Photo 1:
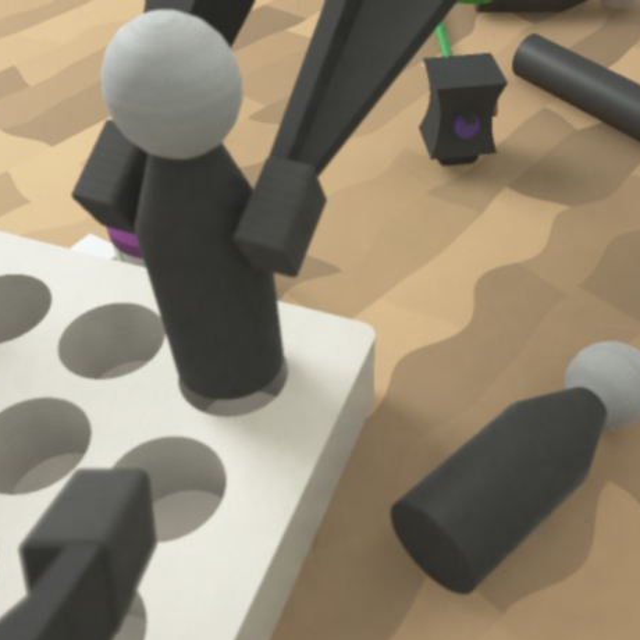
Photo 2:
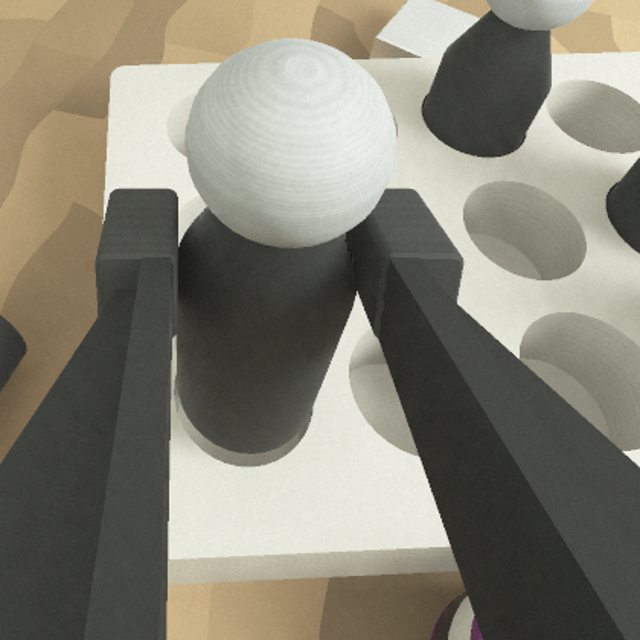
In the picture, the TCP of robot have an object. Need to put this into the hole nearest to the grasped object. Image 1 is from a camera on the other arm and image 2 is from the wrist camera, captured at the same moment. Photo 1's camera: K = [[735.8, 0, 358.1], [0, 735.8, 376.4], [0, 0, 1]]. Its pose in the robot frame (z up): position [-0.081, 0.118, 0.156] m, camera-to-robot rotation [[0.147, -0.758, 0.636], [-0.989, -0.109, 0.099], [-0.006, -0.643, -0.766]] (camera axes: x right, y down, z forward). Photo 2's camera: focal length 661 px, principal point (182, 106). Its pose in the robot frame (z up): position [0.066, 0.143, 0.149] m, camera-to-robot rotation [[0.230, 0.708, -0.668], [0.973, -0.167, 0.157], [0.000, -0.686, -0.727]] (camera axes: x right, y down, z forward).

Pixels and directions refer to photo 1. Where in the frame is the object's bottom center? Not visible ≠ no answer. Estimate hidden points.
(230, 359)
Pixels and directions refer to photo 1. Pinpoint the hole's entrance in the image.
(233, 373)
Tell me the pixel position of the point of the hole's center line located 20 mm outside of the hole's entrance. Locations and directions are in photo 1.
(220, 312)
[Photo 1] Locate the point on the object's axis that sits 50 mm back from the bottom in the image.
(191, 171)
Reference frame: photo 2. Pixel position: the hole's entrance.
(243, 390)
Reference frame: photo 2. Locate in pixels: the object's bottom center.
(245, 380)
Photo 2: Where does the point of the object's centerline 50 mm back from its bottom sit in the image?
(273, 224)
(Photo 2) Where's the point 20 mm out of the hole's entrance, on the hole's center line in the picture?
(251, 344)
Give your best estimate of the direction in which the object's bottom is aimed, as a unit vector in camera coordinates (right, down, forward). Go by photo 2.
[0.00, 0.69, 0.73]
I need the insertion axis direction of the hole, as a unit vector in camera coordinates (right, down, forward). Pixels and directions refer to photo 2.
[0.00, 0.69, 0.73]
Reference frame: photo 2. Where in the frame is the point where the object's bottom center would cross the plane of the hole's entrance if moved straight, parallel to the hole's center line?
(243, 390)
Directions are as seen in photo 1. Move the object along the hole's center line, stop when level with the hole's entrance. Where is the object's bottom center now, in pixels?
(233, 373)
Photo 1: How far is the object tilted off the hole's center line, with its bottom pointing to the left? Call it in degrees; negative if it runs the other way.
0
